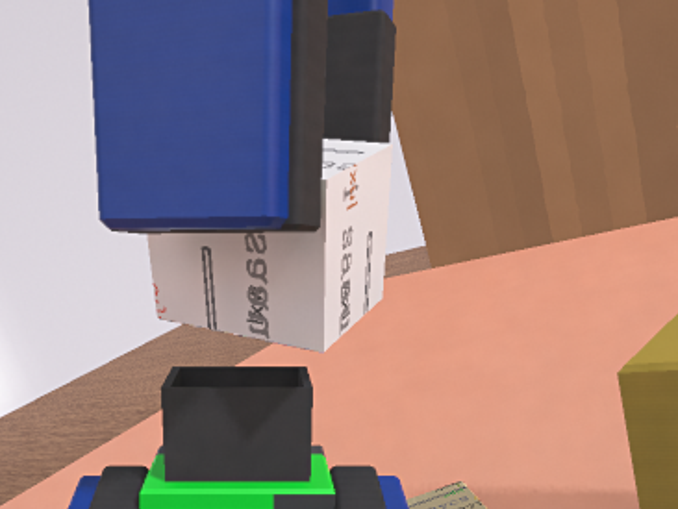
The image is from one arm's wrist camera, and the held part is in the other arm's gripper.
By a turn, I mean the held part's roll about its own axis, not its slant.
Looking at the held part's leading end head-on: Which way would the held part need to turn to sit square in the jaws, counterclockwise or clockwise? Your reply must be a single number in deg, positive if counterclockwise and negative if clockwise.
-7
